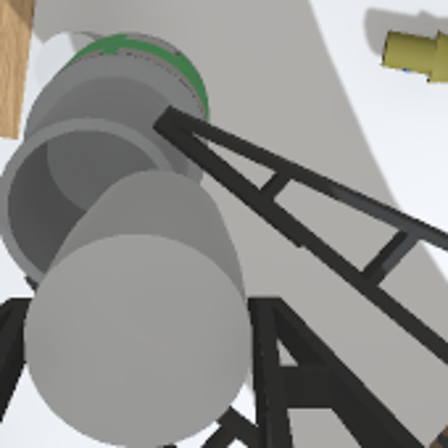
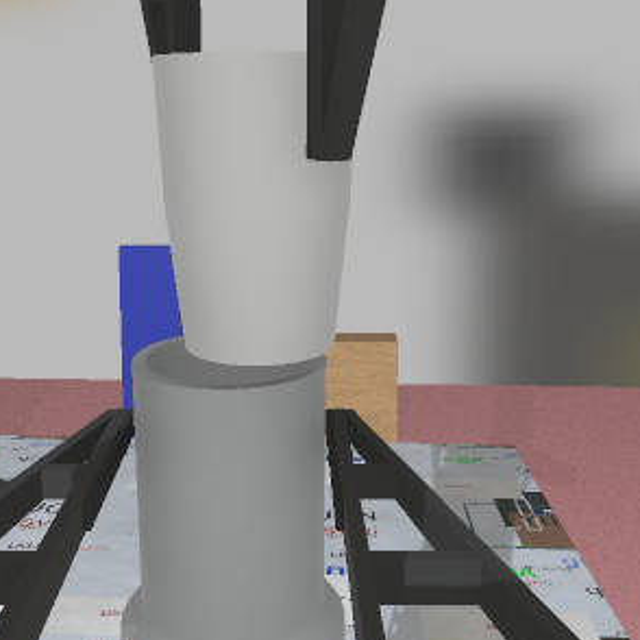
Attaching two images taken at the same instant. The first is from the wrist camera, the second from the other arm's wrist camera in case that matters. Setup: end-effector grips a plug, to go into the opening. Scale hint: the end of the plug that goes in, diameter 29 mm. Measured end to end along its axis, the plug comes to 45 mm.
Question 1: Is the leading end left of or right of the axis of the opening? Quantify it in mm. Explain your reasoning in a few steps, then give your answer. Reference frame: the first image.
Leading end at (156, 236), opening at (89, 210)
Gap along the axis ≈ 6.1 mm
Pushed straight in, it lands at (158, 225)
Its miss has a component of 70.8 px right
Scale that way ≈ 5.5 px/mm
Offset = 70.8 / 5.5 = 12.9 mm
So: 12.9 mm right

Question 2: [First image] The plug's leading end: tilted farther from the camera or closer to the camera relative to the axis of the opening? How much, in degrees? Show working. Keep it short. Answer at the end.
If it were straight, the plug would be seen about 18° from end-on
It's seen about 19° from end-on
Its rear end leans 19 - 18 = 1° farther from the camera, so its leading end points closer to the camera
So: 1° closer

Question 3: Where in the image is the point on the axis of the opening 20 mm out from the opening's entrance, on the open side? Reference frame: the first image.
(74, 244)

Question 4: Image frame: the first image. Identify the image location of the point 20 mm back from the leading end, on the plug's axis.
(149, 276)

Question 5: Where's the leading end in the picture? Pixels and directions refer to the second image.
(260, 342)

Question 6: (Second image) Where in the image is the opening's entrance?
(229, 357)

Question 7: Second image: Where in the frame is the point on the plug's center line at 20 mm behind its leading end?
(257, 221)

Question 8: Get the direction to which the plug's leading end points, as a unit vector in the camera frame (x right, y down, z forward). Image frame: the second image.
[0.01, 0.97, 0.23]

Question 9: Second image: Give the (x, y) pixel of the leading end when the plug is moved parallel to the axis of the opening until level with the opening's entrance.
(260, 378)
